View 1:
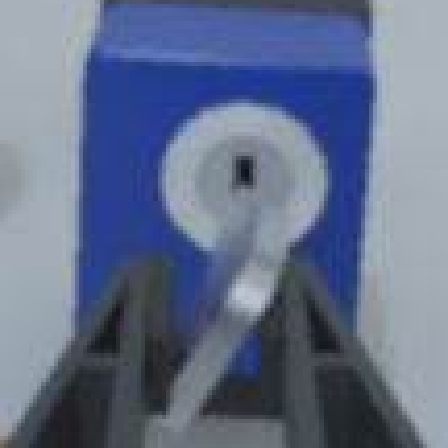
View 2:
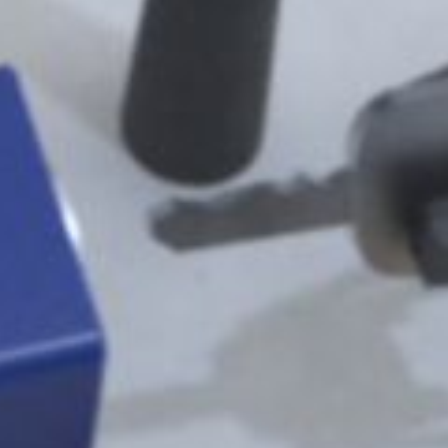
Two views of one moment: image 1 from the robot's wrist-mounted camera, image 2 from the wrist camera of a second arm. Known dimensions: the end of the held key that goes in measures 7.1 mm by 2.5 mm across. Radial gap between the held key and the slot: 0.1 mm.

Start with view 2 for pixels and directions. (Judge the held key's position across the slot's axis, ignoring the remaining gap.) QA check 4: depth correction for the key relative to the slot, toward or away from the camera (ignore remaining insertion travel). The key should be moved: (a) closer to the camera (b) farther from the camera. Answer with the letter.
b
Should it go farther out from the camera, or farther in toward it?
Farther out from the camera, 1 mm.
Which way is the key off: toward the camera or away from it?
Toward the camera, 1 mm.
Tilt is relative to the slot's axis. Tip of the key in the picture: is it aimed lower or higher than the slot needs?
higher
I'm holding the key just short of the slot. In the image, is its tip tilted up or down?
Up
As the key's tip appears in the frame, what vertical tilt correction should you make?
Tip tilted down
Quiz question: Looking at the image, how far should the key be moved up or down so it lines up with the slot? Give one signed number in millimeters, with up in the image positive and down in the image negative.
-1 mm
